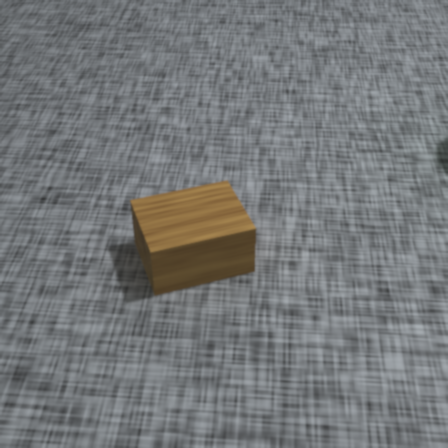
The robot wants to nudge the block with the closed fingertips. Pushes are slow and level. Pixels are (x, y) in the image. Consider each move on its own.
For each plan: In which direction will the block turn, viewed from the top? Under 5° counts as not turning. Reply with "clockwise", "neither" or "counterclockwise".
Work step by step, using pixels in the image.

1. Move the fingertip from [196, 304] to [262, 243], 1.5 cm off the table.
Center of mass: [192, 235]
Looking along the push, its line passes 3.8 cm right of the center of mass.
Pushing on the right turns it counterclockwise.
Answer: counterclockwise

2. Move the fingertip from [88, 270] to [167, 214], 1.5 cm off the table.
Center of mass: [192, 235]
Looking along the push, its line passes 2.9 cm left of the center of mass.
Pushing on the left turns it clockwise.
Answer: clockwise

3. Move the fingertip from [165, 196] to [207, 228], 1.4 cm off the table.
Center of mass: [192, 235]
Looking along the push, its line passes 1.5 cm left of the center of mass.
Pushing on the left turns it clockwise.
Answer: clockwise

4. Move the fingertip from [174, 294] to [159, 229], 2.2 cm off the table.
Center of mass: [192, 235]
Looking along the push, its line passes 2.0 cm left of the center of mass.
Pushing on the left turns it clockwise.
Answer: clockwise

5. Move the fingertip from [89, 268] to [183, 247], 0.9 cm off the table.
Center of mass: [192, 235]
Looking along the push, its line passes 0.1 cm left of the center of mass.
That leaves almost no lever to turn it.
Answer: neither

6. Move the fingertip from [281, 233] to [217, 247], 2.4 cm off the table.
Center of mass: [192, 235]
Looking along the push, its line passes 2.2 cm left of the center of mass.
Pushing on the left turns it clockwise.
Answer: clockwise

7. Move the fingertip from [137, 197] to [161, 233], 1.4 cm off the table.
Center of mass: [192, 235]
Looking along the push, its line passes 1.5 cm right of the center of mass.
Pushing on the right turns it counterclockwise.
Answer: counterclockwise

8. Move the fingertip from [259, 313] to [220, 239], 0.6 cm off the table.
Center of mass: [192, 235]
Looking along the push, its line passes 2.0 cm right of the center of mass.
Pushing on the right turns it counterclockwise.
Answer: counterclockwise
